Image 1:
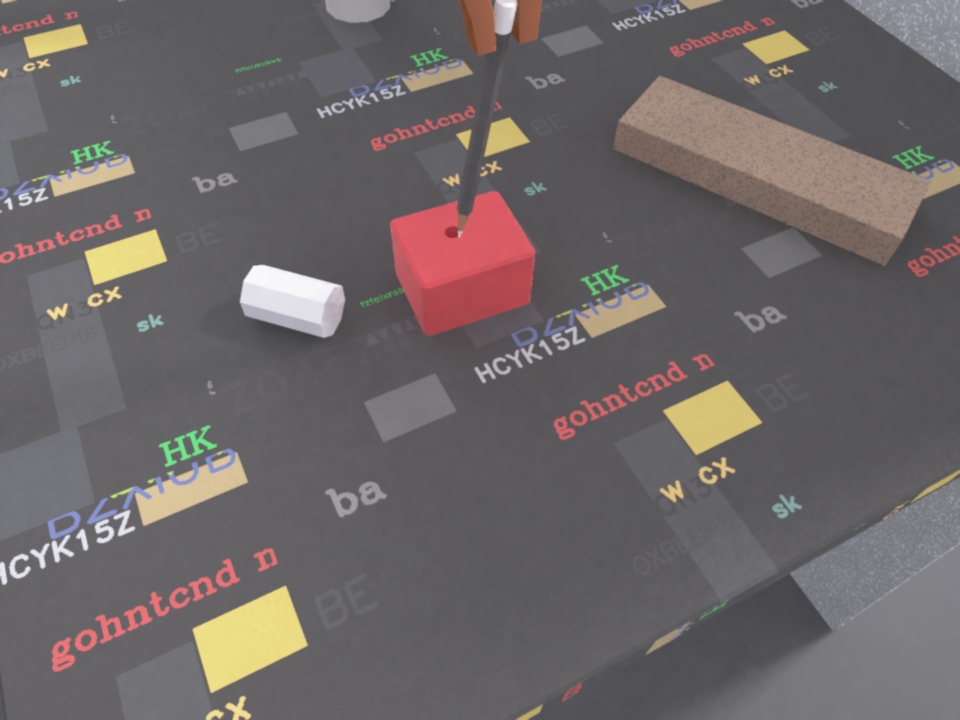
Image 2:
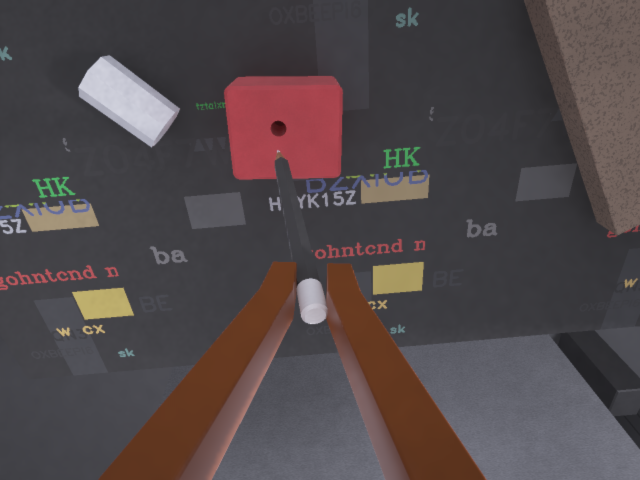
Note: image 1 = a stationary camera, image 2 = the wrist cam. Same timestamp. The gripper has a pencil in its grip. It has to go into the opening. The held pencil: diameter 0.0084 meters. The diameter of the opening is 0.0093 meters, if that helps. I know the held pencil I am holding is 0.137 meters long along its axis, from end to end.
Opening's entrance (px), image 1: (452, 232)
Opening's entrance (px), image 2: (278, 128)
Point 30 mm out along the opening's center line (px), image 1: (451, 191)
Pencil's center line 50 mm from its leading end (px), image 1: (473, 166)
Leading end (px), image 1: (459, 236)
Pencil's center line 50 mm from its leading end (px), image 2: (286, 188)
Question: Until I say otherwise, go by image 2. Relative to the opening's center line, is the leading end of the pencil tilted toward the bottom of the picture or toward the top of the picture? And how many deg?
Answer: Up, 5°
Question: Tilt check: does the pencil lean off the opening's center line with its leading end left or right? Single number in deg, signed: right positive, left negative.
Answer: -7
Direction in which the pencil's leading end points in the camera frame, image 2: [-0.17, -0.55, 0.82]
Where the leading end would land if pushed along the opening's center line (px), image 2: (278, 147)
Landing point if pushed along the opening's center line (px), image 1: (459, 245)
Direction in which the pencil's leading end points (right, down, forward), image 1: [-0.16, 0.54, 0.82]
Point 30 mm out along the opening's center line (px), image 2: (275, 142)
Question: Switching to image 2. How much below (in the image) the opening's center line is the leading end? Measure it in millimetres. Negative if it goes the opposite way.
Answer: 11
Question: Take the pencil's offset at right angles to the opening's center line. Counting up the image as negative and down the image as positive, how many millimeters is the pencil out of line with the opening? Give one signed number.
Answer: +11 mm
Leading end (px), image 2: (278, 150)
